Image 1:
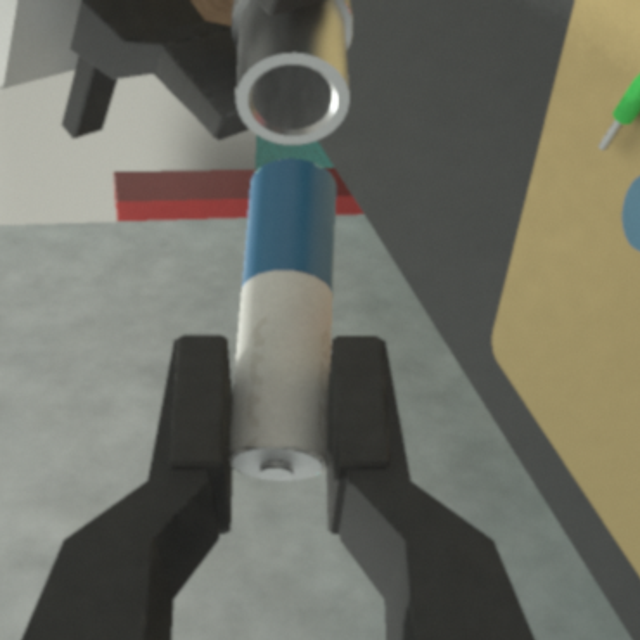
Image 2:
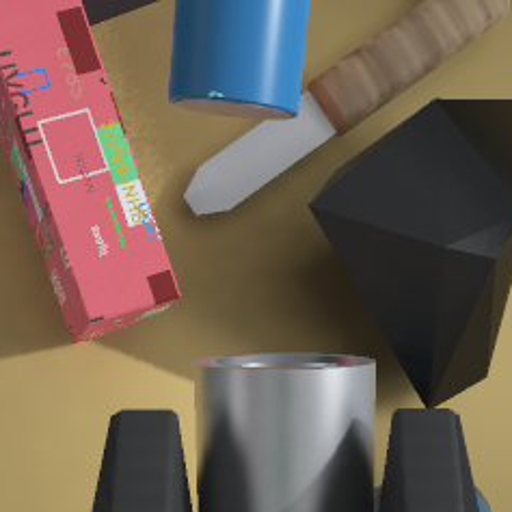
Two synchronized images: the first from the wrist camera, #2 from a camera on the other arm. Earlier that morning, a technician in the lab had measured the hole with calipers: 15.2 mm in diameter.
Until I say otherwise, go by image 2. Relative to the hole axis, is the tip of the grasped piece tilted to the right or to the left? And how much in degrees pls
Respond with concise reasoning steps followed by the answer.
Tip at (233, 110)
10 mm back along its center line: (241, 12)
If it were straight, that would be at (231, 12)
The difference has a component of 10.4 px to the right
At about 9.34 px/mm, that's 10.4 / 9.34 = 1.1 mm
Its tail end leans asin(1.1 / 10) = 6° that way, so its tip points to the left
Answer: Left, 6 deg
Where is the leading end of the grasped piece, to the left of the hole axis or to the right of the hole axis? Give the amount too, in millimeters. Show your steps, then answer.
Tip at (233, 110), hole at (284, 360)
Gap along the axis ≈ 27.4 mm
Pushed straight in, it lands at (237, 362)
Its miss has a component of 47.7 px to the left
Scale that way ≈ 8.61 px/mm
Offset = 47.7 / 8.61 = 5.5 mm
Answer: Left, 5.5 mm
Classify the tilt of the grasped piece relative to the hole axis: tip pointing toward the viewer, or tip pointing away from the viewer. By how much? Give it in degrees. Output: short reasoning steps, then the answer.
If it were straight, the grasped piece would be seen about 97° from end-on
It's seen about 96° from end-on
Its tail end leans 97 - 96 = 1° toward the viewer, so its tip points away from the viewer
Answer: Away, 1 deg
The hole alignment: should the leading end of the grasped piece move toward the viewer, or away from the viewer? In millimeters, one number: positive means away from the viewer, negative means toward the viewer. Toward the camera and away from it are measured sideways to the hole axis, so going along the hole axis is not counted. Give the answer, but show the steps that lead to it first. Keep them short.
Image 2: tip at (233, 110), hole at (284, 360)
Image 1: tip at (293, 185), hole at (292, 101)
Let g be the gap along the axis, d the offset away from image 2's camera, and s the offset to the right in image 2
s ≈ -5.5 mm
In image 2 it looks 27.1 mm out along the axis: 1.0 g + 0.09 d = 27.1
In image 1 it looks 0.1 mm across the axis (right is positive): 0.93 d - 0.38 s = 0.1
Solving: g = 27.3 mm, d = -2.1 mm
Answer: 2.1
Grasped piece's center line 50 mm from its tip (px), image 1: (277, 465)
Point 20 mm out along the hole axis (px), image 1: (293, 179)
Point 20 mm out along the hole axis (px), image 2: (283, 182)
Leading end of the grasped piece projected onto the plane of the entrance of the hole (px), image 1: (292, 75)
